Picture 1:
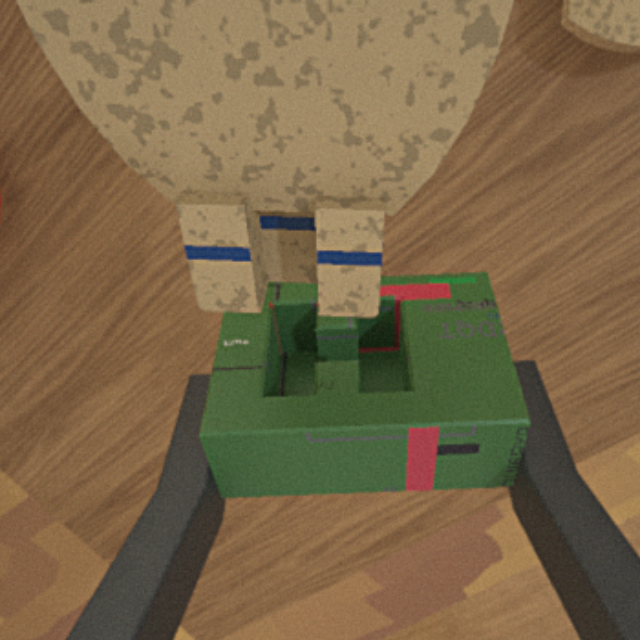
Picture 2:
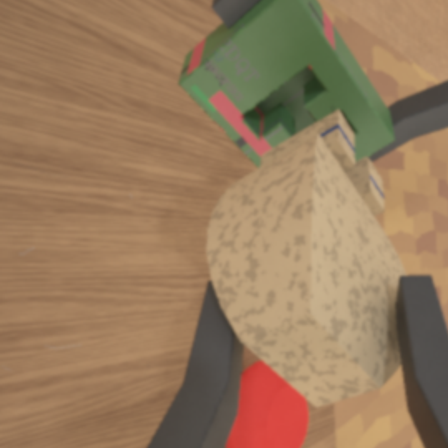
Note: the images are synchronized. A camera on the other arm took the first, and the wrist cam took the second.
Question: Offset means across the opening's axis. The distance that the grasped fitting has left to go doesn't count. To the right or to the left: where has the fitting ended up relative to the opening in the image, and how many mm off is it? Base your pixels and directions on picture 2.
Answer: To the right, 7 mm
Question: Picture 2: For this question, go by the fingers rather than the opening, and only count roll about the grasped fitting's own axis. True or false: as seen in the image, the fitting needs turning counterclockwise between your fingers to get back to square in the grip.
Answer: False
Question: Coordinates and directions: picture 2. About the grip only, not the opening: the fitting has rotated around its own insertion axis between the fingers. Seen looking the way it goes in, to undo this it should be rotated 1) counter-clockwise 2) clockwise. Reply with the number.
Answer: 2
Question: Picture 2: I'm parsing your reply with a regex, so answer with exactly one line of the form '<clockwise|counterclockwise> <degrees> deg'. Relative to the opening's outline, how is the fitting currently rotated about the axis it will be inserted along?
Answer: clockwise 3.4 deg
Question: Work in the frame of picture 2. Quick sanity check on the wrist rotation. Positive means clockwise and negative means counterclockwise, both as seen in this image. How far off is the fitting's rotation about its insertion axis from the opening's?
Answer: 3.4°
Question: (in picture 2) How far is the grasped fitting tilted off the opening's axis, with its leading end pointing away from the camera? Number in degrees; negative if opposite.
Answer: +1.7
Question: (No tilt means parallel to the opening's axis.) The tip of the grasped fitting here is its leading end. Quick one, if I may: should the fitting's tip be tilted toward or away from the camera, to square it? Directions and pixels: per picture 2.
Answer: Toward
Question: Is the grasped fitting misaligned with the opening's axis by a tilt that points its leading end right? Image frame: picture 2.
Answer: Yes
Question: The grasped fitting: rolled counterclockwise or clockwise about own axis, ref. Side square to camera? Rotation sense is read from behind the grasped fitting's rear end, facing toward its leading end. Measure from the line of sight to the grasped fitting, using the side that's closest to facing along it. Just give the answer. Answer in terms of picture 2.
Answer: Counterclockwise
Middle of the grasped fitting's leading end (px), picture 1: (298, 267)
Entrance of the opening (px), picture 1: (336, 342)
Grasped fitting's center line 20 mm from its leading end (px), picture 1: (289, 139)
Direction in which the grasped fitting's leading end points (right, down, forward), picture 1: [-0.02, 0.66, 0.75]
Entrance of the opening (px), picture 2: (299, 125)
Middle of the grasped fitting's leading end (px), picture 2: (323, 164)
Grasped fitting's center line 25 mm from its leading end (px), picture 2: (320, 216)
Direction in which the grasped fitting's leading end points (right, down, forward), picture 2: [0.05, -0.77, 0.64]
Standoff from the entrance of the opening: 21 mm
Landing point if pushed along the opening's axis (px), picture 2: (321, 127)
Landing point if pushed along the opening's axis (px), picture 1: (310, 361)
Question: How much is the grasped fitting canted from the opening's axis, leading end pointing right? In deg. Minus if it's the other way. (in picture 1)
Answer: -3.3
